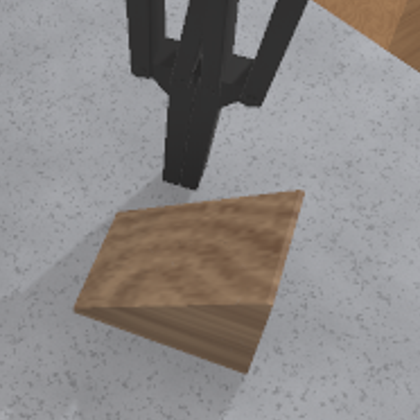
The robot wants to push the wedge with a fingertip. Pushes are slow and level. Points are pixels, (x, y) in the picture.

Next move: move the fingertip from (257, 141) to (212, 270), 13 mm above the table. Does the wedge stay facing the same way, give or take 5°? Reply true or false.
true
